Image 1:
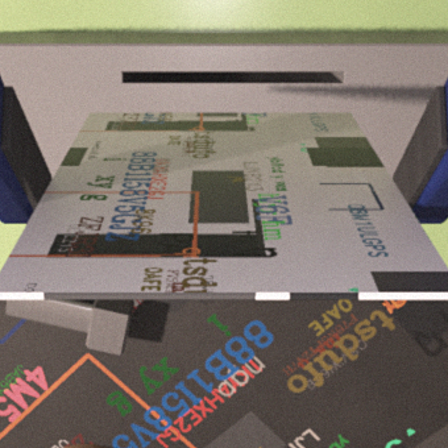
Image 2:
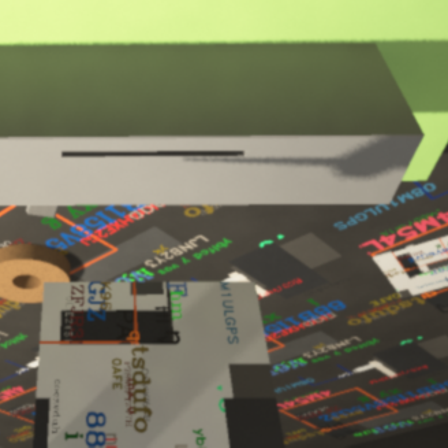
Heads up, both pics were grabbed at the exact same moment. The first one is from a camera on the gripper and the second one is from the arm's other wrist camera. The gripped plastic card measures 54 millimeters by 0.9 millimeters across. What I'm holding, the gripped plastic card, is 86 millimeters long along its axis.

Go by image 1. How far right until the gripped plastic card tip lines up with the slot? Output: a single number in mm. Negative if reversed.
3.5

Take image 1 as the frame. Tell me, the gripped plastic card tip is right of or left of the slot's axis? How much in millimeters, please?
left, 3.5 mm

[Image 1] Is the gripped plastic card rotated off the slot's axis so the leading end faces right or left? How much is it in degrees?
0.0 deg

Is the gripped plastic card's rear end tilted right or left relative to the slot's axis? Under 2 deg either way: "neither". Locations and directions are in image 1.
neither

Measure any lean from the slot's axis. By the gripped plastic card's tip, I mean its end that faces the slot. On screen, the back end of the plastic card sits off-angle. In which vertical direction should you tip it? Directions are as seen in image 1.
Up

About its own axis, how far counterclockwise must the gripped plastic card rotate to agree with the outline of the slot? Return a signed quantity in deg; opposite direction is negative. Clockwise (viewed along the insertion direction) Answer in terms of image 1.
0.0

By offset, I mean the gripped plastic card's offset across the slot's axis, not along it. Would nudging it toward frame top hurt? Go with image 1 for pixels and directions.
No

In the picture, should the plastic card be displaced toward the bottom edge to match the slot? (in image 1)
No

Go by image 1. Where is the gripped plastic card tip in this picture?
[220, 114]

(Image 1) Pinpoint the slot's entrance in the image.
[233, 77]

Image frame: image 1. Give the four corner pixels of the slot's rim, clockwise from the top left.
[122, 71], [344, 71], [343, 82], [122, 82]

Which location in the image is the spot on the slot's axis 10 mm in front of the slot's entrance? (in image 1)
[234, 82]

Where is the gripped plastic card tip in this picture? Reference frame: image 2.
[149, 282]

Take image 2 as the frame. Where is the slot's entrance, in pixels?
[153, 154]

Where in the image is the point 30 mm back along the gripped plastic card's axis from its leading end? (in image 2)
[156, 416]

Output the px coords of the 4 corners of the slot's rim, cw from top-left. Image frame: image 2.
[61, 151], [245, 150], [244, 156], [62, 157]

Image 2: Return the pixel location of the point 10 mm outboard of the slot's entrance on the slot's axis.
[155, 181]

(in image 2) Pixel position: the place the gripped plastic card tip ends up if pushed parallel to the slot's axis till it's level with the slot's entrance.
[141, 160]

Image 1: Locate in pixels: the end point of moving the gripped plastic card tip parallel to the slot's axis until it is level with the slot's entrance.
[219, 90]

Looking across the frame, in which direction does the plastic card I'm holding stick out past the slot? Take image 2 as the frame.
To the left.
